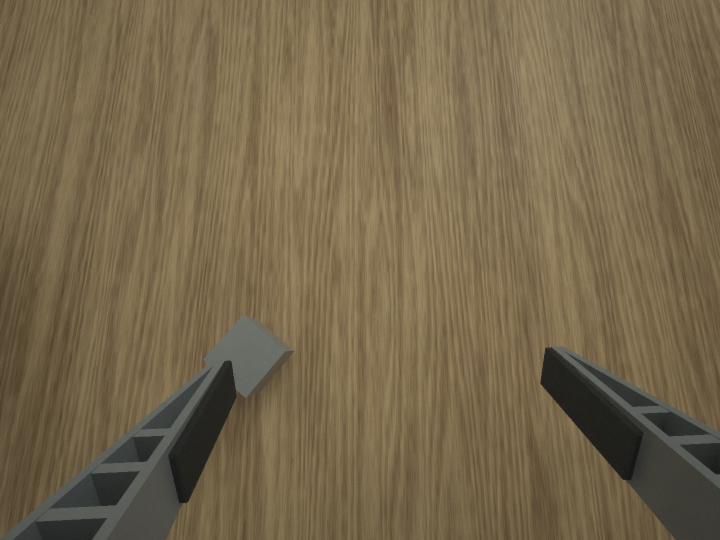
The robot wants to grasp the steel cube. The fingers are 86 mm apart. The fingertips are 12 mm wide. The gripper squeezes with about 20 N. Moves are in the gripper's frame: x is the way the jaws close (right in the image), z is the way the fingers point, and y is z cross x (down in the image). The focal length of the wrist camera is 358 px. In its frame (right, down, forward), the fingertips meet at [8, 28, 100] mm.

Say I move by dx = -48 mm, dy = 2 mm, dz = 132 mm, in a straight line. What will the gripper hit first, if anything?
The table

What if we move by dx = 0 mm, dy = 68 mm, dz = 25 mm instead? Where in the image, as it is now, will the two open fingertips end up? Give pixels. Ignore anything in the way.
[275, 488] and [488, 477]

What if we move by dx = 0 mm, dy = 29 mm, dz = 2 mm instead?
[248, 455] and [526, 442]

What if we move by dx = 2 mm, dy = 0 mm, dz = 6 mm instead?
[245, 366] and [537, 354]

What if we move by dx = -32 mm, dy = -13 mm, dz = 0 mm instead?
[105, 342] and [430, 329]

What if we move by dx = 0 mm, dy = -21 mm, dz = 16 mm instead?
[241, 286] and [522, 276]

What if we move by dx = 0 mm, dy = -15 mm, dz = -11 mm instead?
[212, 352] and [573, 338]
